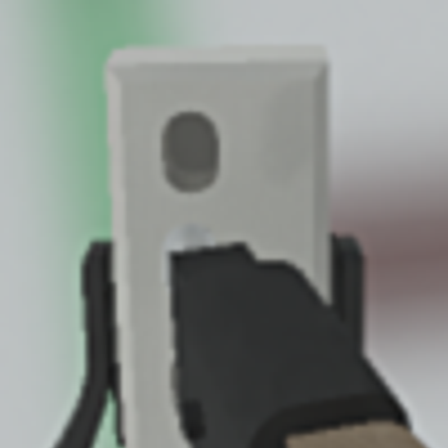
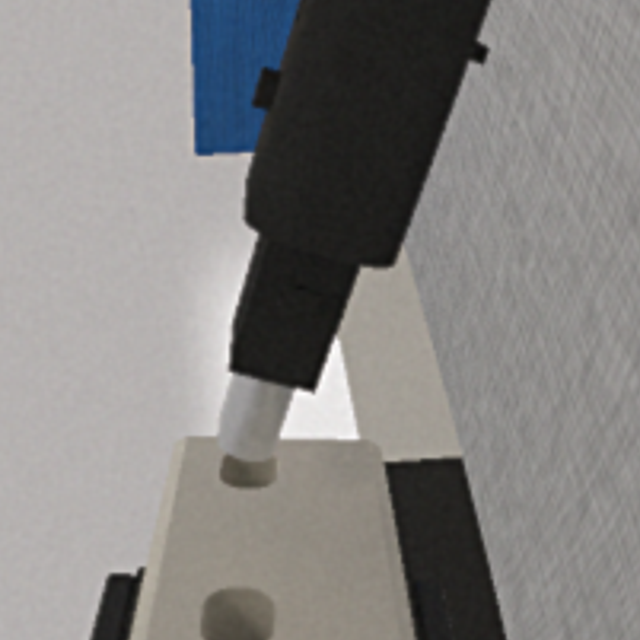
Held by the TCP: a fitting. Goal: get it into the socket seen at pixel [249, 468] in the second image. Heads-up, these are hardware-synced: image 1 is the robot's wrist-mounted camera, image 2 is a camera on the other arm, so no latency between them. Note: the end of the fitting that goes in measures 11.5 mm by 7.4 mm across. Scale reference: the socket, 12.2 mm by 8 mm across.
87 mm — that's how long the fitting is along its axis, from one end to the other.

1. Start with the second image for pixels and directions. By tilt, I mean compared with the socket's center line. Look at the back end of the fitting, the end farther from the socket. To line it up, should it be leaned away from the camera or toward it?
Away
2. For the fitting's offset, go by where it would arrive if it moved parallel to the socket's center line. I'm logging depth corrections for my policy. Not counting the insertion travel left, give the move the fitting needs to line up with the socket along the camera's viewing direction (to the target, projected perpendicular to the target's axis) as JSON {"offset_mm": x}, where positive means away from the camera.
{"offset_mm": 12.6}
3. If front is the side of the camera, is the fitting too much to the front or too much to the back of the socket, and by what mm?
Too much to the front, 12.6 mm.
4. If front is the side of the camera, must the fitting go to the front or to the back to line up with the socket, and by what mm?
To the back, 12.6 mm.
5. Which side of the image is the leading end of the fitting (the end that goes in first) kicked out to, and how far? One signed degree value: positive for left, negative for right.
15°
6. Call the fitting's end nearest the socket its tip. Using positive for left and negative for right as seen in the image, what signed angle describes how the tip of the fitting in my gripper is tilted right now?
15°
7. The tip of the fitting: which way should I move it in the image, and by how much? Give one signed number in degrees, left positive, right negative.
-15°
